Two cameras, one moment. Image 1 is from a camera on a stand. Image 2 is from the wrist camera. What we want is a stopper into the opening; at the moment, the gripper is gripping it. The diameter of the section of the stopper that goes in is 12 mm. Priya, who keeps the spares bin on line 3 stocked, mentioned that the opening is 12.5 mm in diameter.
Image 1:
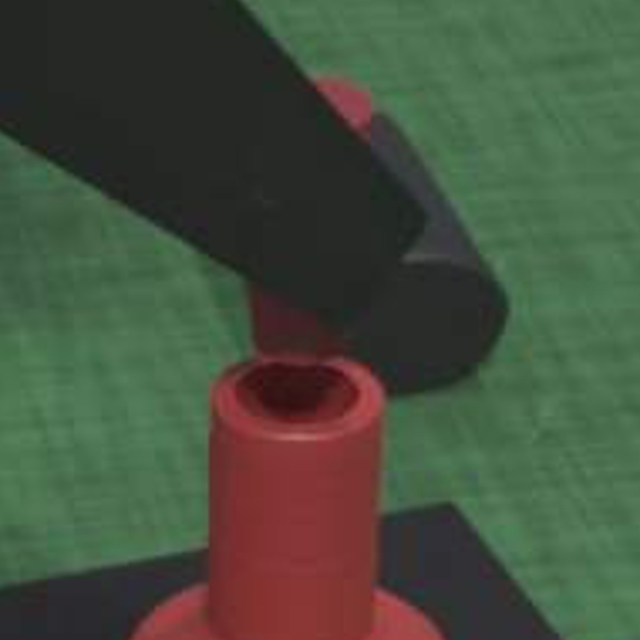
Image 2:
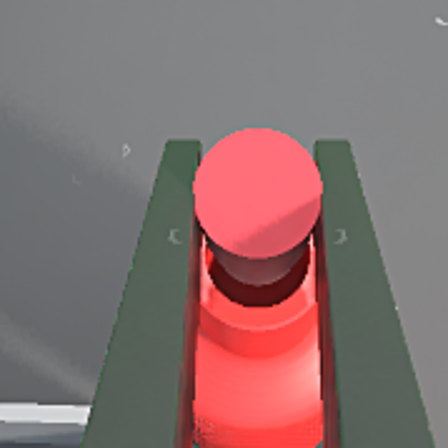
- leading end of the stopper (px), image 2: (257, 242)
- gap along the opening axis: 5.9 mm
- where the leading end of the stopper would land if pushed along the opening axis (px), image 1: (298, 391)
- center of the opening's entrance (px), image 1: (296, 392)
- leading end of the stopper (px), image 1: (300, 340)
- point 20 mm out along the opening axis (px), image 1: (302, 214)
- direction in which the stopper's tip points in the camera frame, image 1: [0.03, 0.85, 0.53]
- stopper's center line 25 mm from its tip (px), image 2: (257, 193)
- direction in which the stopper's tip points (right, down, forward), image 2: [0.00, 0.43, 0.91]
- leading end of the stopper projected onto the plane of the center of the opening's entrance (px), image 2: (257, 251)
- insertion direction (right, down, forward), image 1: [0.03, 0.85, 0.53]
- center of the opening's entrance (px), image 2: (257, 253)
